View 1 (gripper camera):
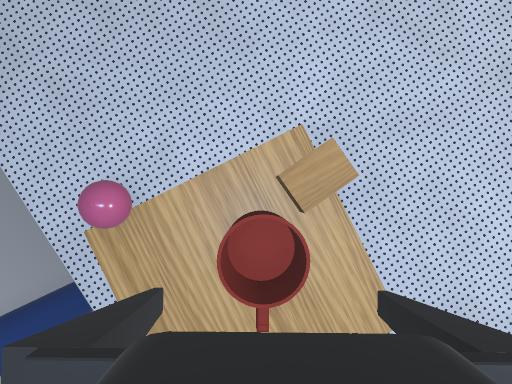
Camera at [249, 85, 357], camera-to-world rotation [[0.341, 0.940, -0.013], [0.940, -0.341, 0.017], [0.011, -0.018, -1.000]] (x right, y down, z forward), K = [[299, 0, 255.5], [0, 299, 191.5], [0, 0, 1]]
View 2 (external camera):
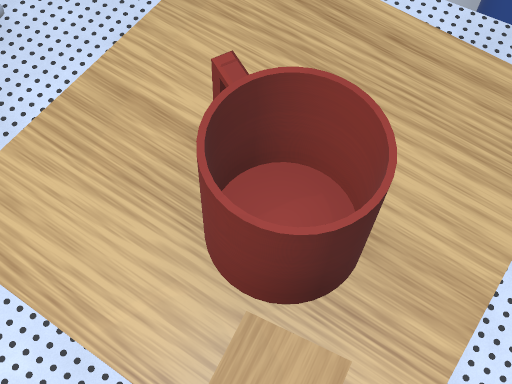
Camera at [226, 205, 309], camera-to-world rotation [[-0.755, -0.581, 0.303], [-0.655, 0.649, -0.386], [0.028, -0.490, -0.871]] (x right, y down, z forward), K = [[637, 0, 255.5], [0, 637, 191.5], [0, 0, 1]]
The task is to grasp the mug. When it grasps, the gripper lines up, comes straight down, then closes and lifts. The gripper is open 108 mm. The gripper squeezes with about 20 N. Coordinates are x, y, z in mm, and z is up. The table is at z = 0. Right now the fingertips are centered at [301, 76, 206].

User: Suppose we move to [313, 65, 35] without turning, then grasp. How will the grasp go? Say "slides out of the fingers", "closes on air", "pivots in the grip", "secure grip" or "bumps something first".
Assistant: secure grip

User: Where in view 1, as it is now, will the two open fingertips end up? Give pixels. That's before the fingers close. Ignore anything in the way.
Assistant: [205, 259] and [305, 260]

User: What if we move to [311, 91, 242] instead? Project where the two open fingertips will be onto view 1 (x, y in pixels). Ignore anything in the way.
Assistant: [183, 343] and [463, 346]

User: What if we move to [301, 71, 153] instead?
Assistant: [179, 275] and [338, 277]
